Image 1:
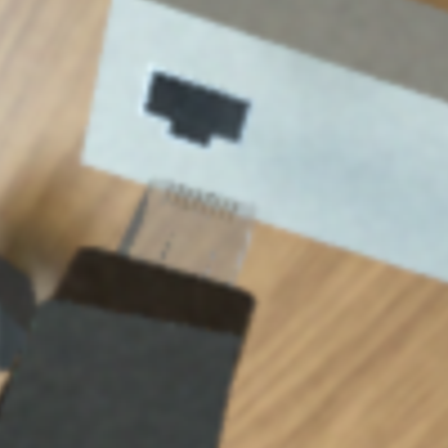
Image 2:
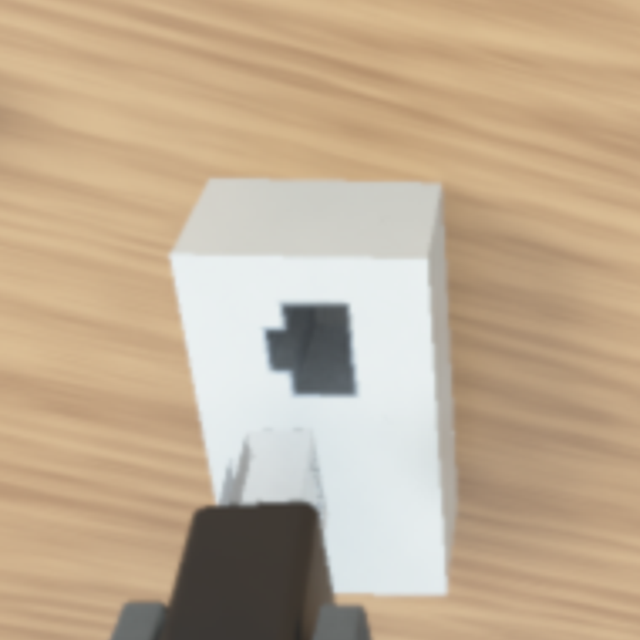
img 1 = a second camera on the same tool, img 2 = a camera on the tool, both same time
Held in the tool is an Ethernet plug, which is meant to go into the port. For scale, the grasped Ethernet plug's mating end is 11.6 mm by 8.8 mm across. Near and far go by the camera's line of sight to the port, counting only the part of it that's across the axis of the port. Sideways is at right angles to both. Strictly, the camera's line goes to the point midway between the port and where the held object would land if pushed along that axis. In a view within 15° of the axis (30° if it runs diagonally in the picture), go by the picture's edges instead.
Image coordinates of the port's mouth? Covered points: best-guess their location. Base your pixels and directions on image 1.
(196, 106)
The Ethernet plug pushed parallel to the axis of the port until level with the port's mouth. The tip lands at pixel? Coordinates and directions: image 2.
(312, 389)
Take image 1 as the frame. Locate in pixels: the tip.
(201, 212)
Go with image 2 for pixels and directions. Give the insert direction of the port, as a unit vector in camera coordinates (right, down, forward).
[-0.04, -0.58, 0.81]
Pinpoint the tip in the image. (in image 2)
(288, 472)
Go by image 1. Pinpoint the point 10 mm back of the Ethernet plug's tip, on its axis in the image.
(175, 272)
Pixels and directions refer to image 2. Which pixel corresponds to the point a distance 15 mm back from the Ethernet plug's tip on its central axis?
(269, 572)
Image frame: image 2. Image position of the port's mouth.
(320, 350)
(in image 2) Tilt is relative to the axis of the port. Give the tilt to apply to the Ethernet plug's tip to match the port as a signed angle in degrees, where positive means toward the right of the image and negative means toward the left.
+3°
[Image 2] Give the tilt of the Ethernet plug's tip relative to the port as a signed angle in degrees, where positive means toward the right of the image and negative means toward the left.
-3°
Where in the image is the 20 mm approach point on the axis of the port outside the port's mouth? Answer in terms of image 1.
(141, 218)
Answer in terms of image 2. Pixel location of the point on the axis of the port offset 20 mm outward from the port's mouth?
(287, 462)
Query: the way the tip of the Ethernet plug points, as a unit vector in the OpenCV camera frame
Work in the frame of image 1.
[0.07, -0.56, 0.83]
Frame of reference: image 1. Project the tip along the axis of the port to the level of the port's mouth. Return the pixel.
(237, 129)
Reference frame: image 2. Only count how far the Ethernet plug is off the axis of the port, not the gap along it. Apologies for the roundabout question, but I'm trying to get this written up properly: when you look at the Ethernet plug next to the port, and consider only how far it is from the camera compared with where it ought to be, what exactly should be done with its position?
Move it closer to the camera
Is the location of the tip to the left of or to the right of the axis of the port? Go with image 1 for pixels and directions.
Right
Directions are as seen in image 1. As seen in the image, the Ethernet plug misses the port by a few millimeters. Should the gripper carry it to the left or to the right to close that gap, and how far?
To the left, 5 mm
